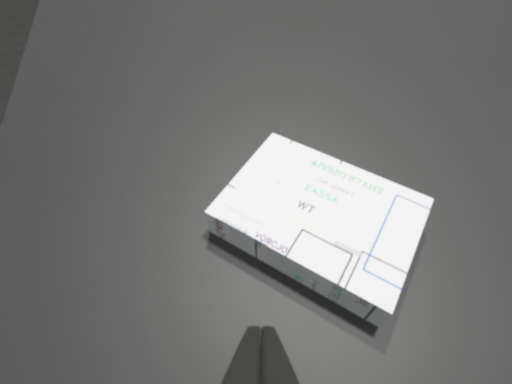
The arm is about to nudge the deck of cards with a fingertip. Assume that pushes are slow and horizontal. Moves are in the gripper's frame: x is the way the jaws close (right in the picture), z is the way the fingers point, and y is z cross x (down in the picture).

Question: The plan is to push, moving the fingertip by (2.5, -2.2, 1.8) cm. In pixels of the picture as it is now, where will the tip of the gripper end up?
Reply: (321, 260)

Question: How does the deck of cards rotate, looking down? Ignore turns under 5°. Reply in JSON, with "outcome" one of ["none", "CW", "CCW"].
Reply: {"outcome": "CCW"}
